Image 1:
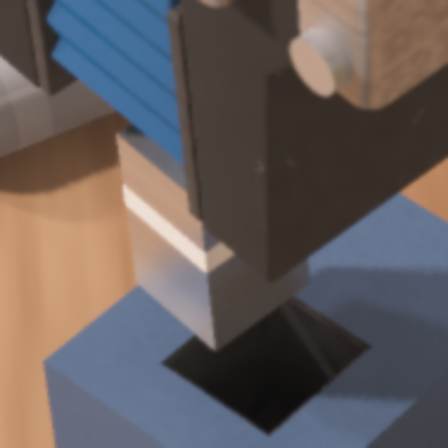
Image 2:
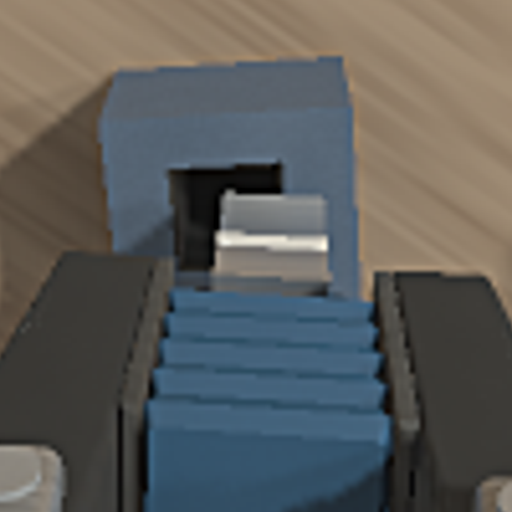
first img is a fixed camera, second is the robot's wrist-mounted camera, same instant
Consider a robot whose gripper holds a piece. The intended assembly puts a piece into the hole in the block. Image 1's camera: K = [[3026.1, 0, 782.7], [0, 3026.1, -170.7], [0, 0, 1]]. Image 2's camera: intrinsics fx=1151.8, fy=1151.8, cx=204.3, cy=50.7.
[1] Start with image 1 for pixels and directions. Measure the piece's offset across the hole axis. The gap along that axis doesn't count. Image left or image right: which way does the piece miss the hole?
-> Image left

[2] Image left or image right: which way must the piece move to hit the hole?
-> Image right

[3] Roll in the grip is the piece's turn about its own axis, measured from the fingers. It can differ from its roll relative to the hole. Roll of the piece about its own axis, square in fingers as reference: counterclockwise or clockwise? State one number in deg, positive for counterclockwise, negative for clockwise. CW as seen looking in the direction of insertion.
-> 0

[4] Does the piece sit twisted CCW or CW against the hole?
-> It sits twisted 6° CW.

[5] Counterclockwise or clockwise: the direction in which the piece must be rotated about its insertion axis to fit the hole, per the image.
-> counterclockwise

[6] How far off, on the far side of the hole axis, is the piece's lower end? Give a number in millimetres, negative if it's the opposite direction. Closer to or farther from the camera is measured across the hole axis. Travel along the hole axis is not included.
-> 3.6
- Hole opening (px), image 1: (266, 354)
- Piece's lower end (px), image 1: (223, 286)
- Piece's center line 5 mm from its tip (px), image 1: (219, 249)
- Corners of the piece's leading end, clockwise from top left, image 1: (141, 286), (231, 224), (306, 286), (216, 351)
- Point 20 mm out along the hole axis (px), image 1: (255, 199)
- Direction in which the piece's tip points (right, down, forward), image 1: [-0.06, 0.74, 0.67]
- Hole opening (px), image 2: (228, 218)
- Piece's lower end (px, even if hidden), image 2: (272, 238)
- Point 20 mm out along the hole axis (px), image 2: (223, 308)
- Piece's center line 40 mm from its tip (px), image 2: (263, 459)
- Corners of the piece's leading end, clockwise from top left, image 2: (227, 193), (321, 198), (315, 283), (224, 277)
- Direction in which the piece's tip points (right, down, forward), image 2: [0.07, -0.27, 0.96]
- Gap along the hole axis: 5.5 mm
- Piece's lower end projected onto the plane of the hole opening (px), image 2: (271, 216)
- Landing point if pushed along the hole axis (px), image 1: (227, 327)

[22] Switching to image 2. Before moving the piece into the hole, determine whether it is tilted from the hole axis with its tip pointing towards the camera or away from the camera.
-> Away

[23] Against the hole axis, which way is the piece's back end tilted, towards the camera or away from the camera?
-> Towards

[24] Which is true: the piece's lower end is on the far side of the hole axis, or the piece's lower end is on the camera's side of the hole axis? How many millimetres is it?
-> Camera's side, 0.4 mm
